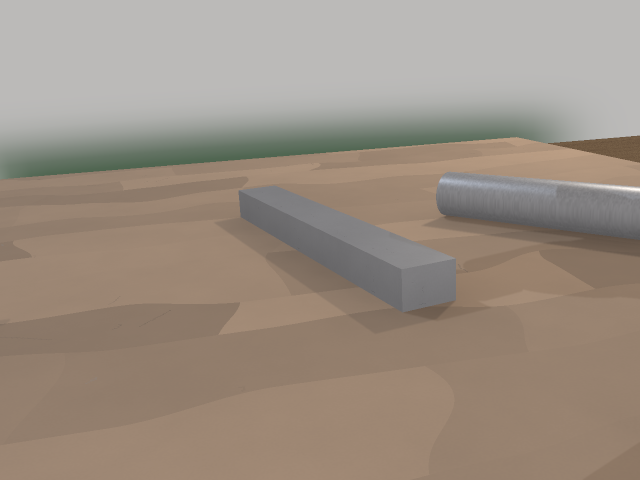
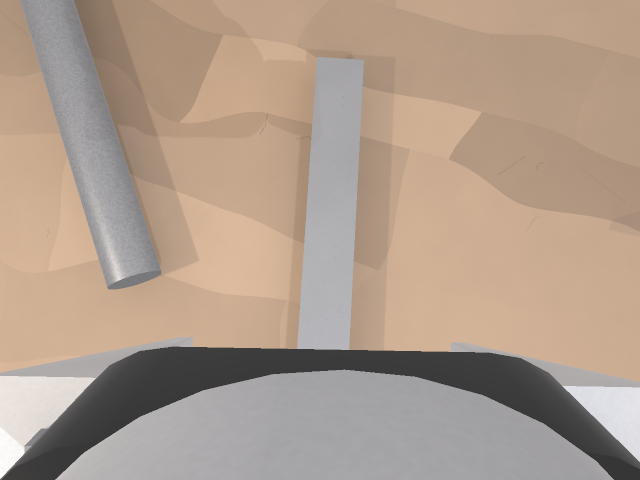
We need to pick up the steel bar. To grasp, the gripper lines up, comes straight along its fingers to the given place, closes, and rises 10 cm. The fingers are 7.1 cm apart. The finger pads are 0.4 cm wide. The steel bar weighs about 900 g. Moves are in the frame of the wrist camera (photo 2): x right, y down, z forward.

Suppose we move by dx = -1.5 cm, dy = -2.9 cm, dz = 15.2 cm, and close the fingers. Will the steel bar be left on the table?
No

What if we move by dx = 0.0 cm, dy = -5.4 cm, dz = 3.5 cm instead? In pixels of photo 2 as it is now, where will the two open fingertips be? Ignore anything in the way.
[218, 165] and [424, 169]

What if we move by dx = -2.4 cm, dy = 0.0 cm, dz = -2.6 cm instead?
[58, 366] and [374, 372]

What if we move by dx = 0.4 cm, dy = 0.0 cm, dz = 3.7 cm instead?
[231, 321] and [435, 325]
